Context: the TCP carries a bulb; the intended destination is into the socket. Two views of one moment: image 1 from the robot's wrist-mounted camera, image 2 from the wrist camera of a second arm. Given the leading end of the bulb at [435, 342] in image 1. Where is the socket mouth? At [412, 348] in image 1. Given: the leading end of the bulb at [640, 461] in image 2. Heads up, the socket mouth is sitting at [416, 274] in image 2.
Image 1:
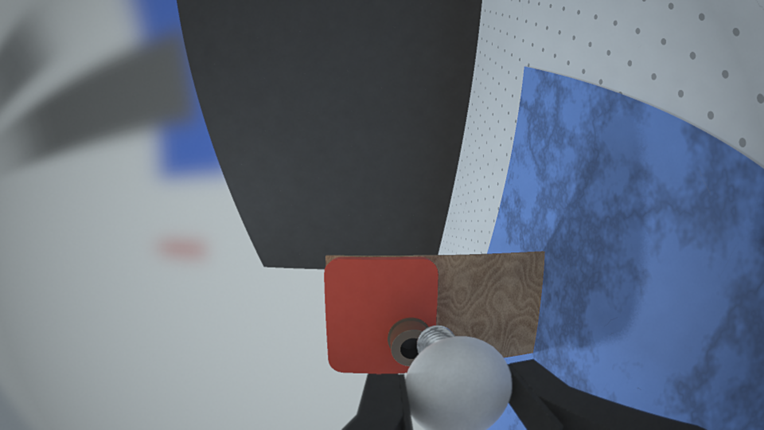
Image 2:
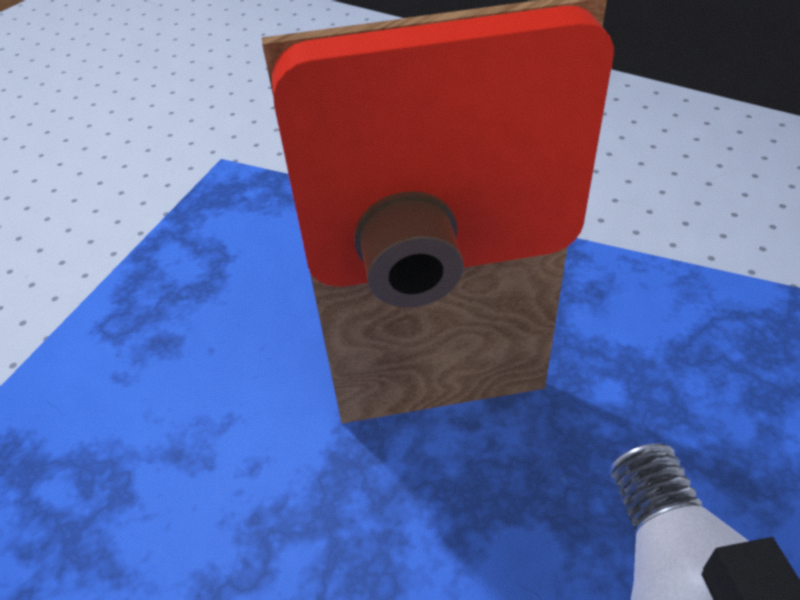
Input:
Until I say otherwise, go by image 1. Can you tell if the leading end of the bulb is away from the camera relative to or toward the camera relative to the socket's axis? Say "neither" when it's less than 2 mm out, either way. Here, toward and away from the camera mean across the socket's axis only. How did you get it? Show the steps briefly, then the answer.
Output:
Image 1: leading end at [435, 342], socket at [412, 348]
Image 2: leading end at [640, 461], socket at [416, 274]
Let g be the gap along the axis, d the offset away from image 1's camera, and s the offset to the right in image 1
s ≈ 13.0 mm
In image 1 it looks -0.3 mm out along the axis: 0.47 g + 0.88 d - 0.06 s = -0.3
In image 2 it looks 58.6 mm out along the axis: 0.71 g + 0.11 d + 0.69 s = 58.6
Solving: g = 76.1 mm, d = -40.1 mm
=> toward

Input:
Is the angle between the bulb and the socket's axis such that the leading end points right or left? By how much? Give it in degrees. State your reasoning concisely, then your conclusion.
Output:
Leading end at [435, 342]
50 mm back along its center line: [468, 410]
If it were straight, that would be at [467, 414]
The difference has a component of 2.7 px right
At about 3.6 px/mm, that's 2.7 / 3.6 = 0.8 mm
Its tail end leans asin(0.8 / 50) = 1° that way, so its leading end points left
=> 1° left

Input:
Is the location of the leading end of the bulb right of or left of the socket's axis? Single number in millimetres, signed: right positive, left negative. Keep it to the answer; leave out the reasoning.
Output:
13.0

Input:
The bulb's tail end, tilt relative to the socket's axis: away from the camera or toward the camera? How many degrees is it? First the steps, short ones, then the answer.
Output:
If it were straight, the bulb would be seen about 28° from end-on
It's seen about 27° from end-on
Its tail end leans 28 - 27 = 1° toward the camera, so its leading end points away from the camera
=> 1° toward
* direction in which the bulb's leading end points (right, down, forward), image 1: [-0.01, 0.02, 1.00]
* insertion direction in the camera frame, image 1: [0.00, -0.01, 1.00]
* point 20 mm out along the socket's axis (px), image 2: [428, 320]
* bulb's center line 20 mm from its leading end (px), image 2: [677, 537]
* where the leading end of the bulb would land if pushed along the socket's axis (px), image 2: [545, 254]
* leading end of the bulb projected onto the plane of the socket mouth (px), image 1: [414, 294]
